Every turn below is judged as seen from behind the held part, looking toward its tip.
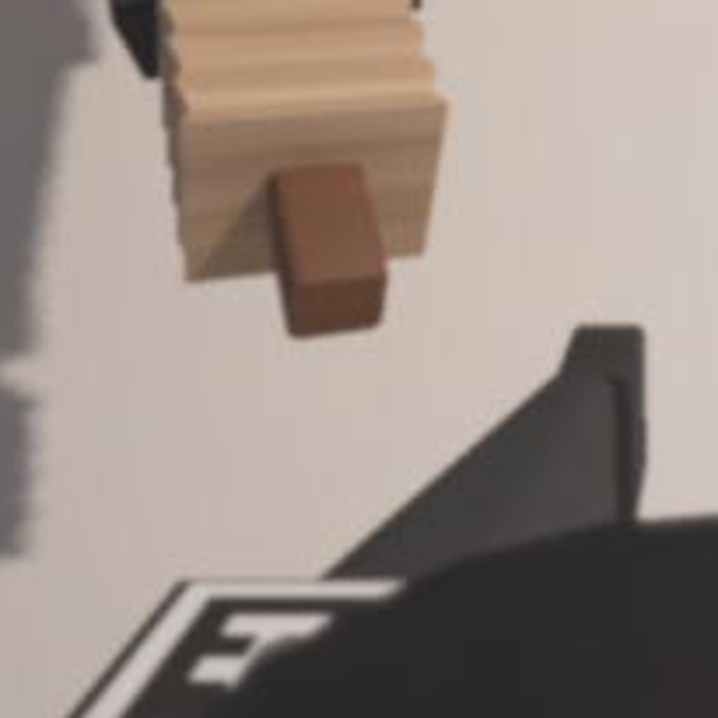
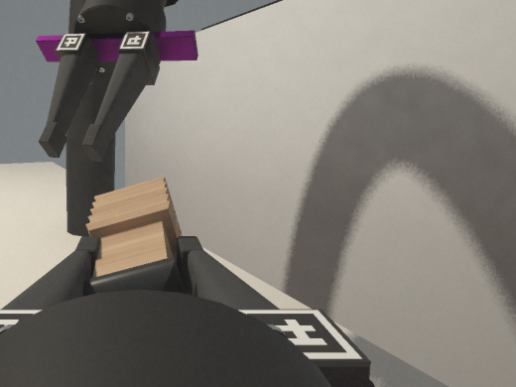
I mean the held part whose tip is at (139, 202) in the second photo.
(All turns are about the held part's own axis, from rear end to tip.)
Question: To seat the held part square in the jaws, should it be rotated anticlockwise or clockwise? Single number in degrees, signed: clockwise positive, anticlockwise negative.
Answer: +17

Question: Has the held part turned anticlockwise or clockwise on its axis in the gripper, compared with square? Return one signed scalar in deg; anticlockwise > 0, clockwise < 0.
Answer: +17

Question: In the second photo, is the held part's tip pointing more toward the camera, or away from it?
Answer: Away
